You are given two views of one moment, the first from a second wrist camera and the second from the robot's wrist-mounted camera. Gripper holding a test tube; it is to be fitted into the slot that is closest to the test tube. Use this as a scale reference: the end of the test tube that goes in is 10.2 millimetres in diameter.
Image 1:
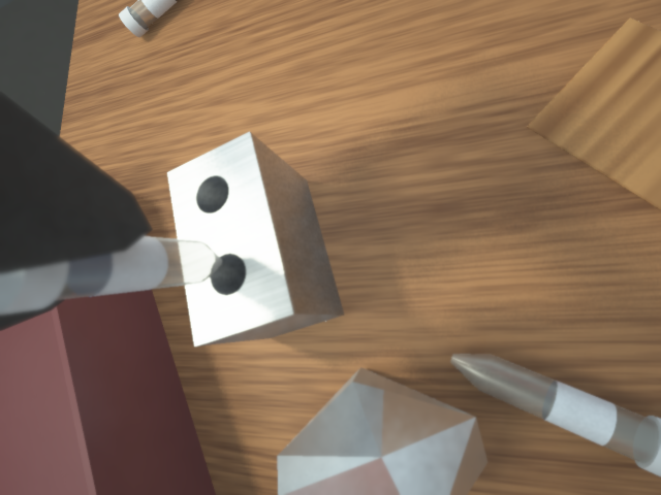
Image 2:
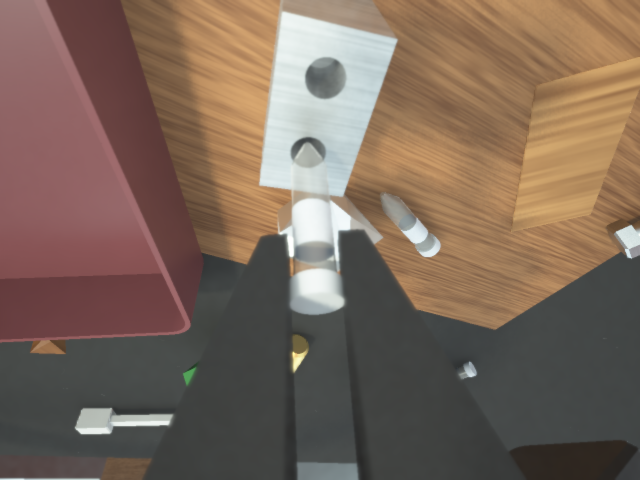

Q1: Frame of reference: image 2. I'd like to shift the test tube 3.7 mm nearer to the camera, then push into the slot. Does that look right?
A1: No. That move goes the wrong way. Swing the test tube's rear end 10° nearer to the camera, pivoting on its leading end. Move the test tube 3.7 mm further from the camera. Then slide it straight in.

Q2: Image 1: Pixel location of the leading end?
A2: (217, 261)

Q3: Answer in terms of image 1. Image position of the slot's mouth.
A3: (227, 274)

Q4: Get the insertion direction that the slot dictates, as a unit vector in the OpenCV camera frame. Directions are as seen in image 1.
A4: [0.34, 0.19, 0.92]

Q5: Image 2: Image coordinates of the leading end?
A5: (307, 145)

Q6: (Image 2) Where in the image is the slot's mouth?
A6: (308, 153)

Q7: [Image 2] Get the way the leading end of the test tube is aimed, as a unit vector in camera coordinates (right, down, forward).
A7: [-0.06, -0.83, 0.56]

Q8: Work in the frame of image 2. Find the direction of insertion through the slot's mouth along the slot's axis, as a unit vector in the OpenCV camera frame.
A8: [-0.07, -0.72, 0.69]

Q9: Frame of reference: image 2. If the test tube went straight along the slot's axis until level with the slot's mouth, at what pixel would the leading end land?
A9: (307, 142)

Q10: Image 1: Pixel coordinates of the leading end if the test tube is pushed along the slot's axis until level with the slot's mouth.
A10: (221, 262)
